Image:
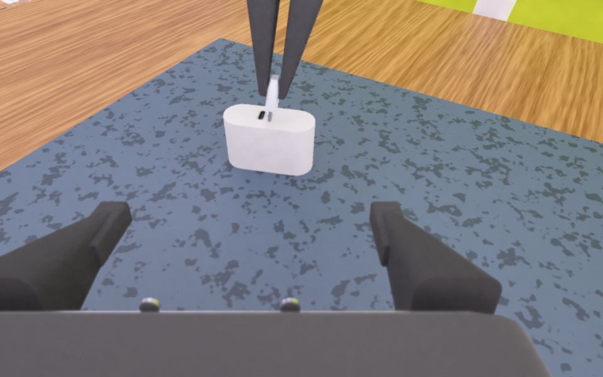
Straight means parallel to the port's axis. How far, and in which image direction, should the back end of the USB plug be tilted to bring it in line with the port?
7.6° to the left
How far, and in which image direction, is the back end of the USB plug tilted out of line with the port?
7.6° to the right
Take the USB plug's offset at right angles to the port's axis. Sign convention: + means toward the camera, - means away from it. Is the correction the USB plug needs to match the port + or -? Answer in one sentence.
The correction is -.
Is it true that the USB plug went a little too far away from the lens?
No
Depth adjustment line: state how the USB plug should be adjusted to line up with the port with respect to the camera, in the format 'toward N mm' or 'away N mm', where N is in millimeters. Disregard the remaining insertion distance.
away 8 mm
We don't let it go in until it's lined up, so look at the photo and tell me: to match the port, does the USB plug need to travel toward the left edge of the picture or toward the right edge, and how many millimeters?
Toward the left edge, 5 mm
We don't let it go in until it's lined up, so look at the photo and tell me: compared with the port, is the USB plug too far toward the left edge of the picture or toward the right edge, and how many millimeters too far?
Toward the right edge, 5 mm
